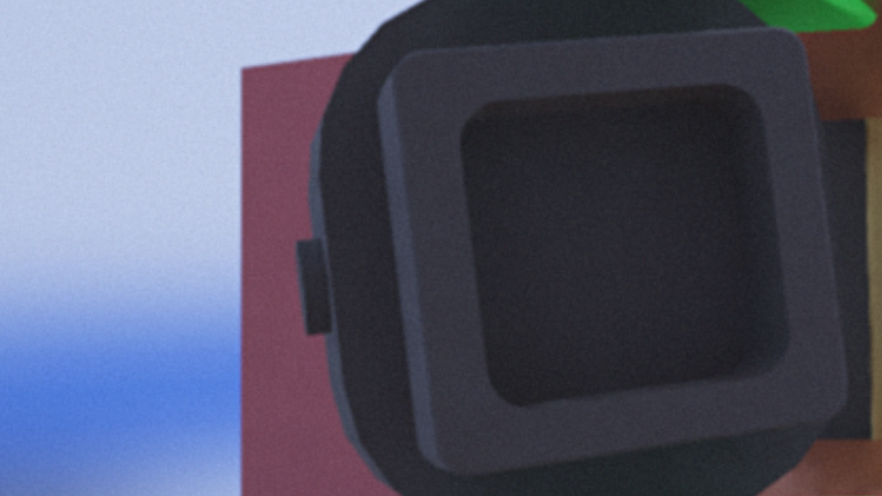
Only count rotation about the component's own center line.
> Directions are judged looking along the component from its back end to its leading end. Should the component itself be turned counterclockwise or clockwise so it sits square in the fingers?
counterclockwise

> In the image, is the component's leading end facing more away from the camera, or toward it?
toward

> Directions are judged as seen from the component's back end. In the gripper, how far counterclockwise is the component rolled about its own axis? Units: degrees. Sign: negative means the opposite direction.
-6

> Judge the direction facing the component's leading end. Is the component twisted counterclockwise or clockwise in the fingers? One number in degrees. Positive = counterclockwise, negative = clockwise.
6
